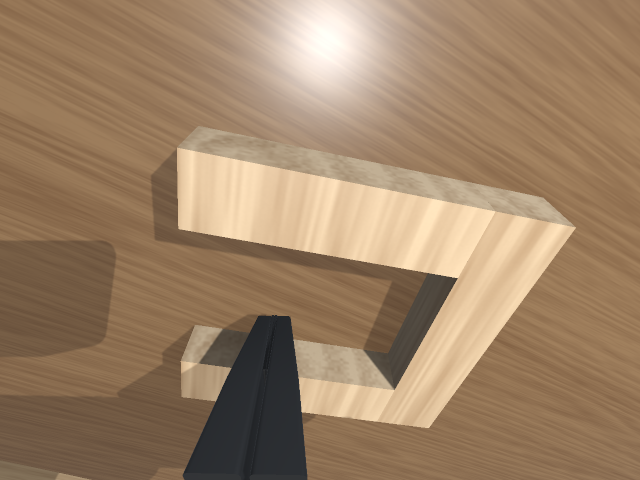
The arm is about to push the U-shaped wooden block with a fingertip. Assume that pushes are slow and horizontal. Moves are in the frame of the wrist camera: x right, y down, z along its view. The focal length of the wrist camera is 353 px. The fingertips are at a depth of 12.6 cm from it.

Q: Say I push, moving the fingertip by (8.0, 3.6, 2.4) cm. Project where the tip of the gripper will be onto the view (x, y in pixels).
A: (470, 395)

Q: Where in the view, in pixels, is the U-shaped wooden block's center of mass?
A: (362, 314)

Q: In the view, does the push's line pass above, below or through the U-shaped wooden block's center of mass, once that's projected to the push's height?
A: Below it

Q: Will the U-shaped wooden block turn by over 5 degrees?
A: Yes.

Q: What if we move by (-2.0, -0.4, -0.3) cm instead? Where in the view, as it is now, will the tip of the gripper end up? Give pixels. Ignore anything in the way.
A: (215, 312)
